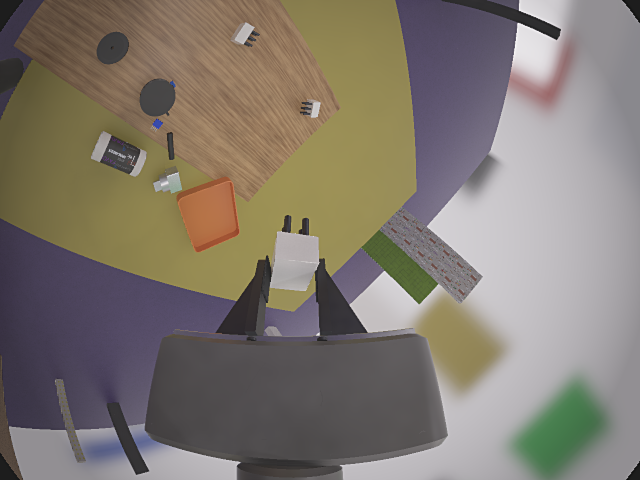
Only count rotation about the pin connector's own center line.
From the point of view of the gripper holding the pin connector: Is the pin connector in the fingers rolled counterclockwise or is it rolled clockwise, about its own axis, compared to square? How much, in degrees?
Clockwise, 14.8°

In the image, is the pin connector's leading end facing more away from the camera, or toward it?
Away

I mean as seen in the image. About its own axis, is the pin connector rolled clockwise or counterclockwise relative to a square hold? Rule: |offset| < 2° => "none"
Clockwise
